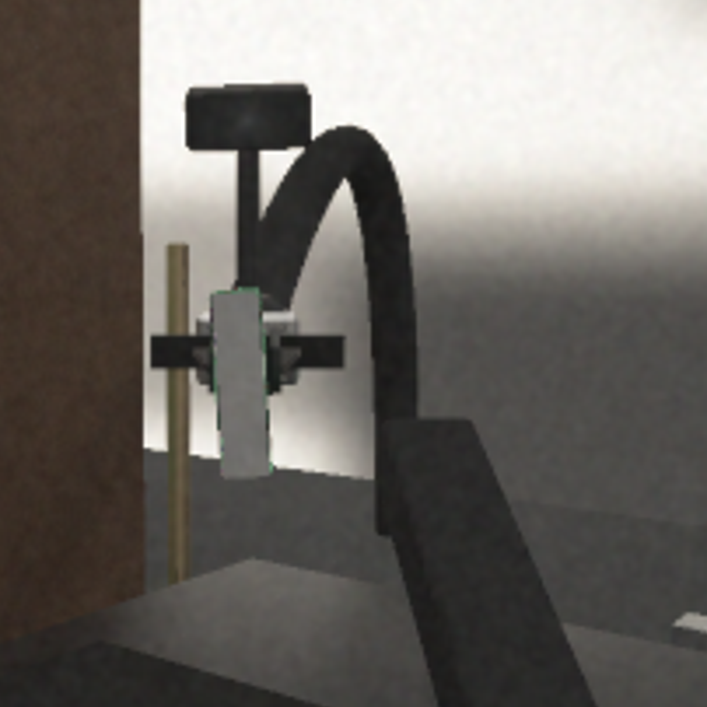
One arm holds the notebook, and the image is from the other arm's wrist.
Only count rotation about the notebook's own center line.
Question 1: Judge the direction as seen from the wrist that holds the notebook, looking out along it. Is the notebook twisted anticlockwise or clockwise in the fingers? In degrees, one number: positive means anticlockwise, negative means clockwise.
-4
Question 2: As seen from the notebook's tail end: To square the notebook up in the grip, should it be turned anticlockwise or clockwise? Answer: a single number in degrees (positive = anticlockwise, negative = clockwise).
4
